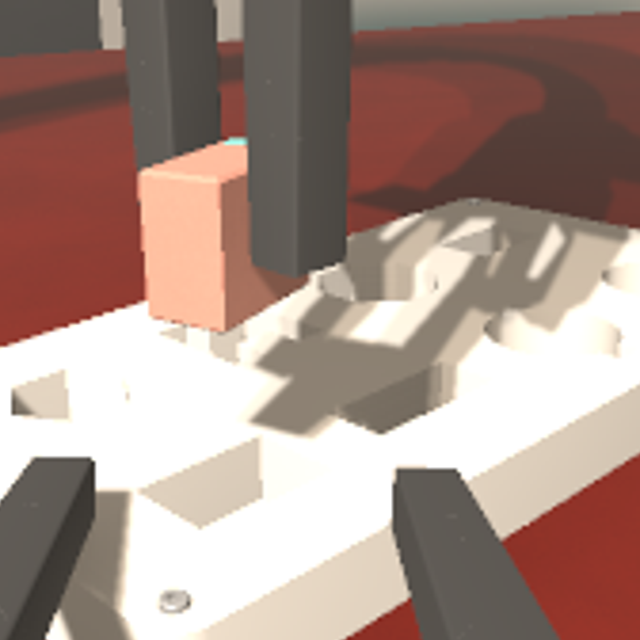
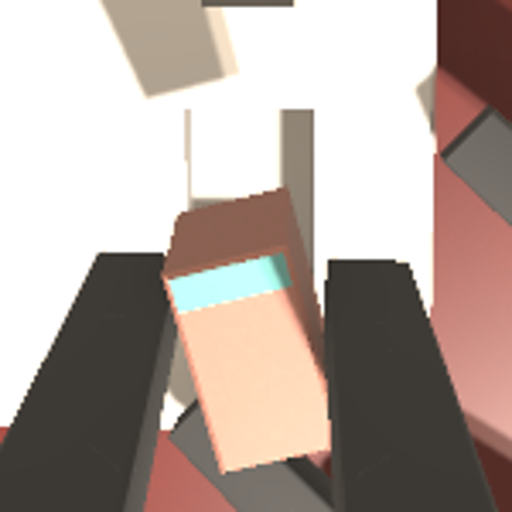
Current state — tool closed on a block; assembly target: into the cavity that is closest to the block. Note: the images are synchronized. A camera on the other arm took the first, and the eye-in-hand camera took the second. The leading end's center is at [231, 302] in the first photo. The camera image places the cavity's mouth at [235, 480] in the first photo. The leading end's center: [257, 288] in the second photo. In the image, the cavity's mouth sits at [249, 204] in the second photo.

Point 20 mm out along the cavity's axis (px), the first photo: [229, 355]
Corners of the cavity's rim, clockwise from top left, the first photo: [134, 490], [260, 434], [335, 469], [206, 533]
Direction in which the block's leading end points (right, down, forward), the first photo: [0.05, 0.92, 0.38]
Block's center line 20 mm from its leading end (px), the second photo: [253, 362]
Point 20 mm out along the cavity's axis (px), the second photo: [245, 256]
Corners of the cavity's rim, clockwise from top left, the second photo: [184, 109], [313, 108], [313, 298], [187, 297]
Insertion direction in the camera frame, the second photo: [0.06, -0.24, 0.97]
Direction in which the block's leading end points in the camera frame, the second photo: [0.06, -0.24, 0.97]
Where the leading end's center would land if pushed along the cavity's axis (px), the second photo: [262, 209]
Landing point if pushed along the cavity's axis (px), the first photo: [239, 485]

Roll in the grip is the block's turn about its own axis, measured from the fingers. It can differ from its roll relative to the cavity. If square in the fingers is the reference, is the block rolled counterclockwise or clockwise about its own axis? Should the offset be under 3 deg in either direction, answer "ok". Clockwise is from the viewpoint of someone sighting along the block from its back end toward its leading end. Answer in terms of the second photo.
Counterclockwise

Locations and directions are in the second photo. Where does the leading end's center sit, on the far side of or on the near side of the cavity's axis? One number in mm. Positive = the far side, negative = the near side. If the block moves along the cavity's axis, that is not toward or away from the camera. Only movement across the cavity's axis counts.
0

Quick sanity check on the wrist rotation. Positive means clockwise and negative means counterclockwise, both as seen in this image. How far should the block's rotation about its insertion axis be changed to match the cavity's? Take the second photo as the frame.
15°

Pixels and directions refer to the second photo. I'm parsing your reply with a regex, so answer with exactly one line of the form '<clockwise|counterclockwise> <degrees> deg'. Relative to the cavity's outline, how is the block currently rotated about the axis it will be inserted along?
counterclockwise 15 deg

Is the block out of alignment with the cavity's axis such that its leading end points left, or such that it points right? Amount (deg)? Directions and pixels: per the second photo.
0 deg

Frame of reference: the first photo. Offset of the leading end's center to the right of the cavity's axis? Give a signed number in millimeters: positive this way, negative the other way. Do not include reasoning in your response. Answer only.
1
